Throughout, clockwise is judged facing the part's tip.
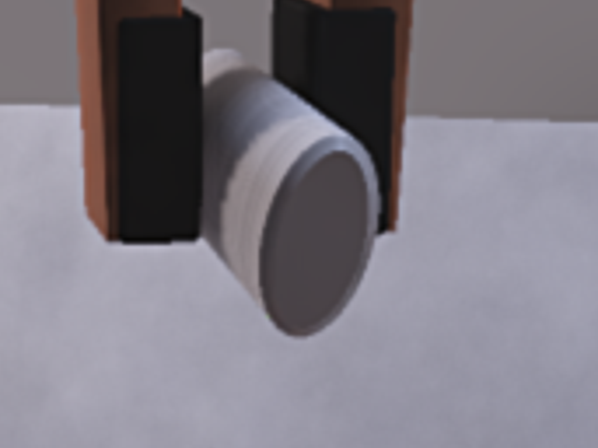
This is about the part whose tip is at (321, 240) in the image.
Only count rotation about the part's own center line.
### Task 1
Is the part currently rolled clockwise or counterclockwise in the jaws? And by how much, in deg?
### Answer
12 degrees clockwise
